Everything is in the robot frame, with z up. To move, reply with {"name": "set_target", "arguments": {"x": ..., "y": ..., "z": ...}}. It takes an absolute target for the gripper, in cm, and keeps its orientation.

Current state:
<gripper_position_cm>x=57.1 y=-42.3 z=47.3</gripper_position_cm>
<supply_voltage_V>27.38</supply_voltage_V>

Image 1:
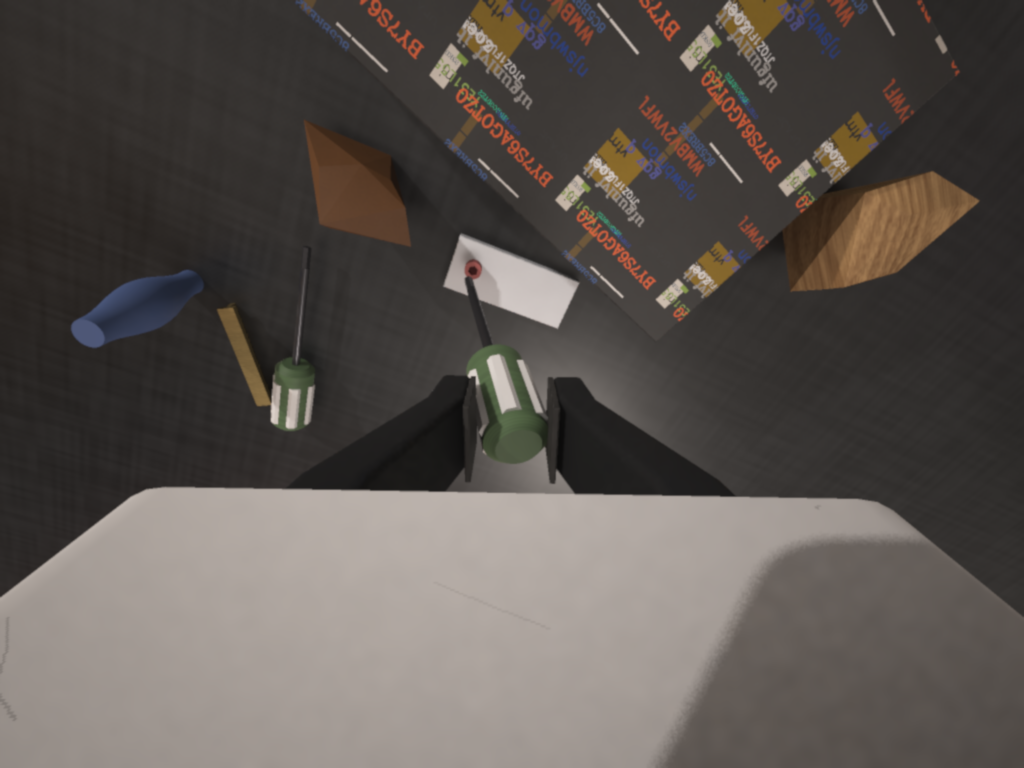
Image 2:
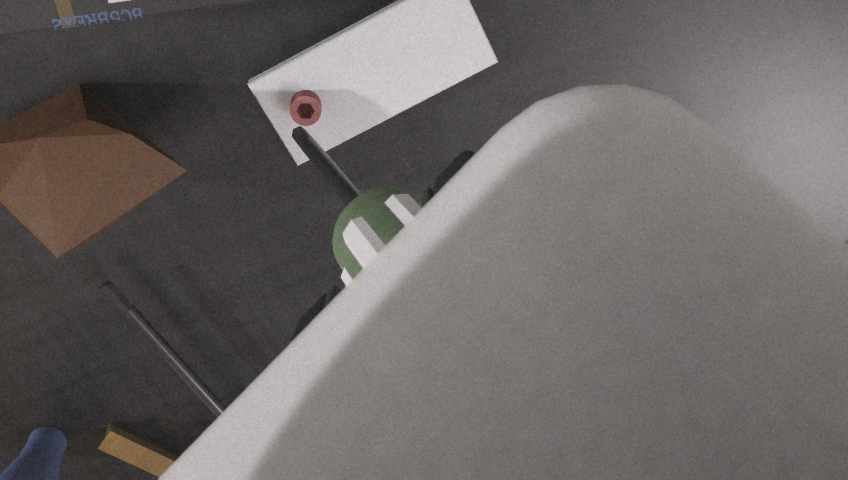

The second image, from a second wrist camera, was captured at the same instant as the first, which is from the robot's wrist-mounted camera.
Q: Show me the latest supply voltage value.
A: 27.38 V
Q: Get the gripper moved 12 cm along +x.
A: {"name": "set_target", "arguments": {"x": 69.1, "y": -42.3, "z": 47.3}}
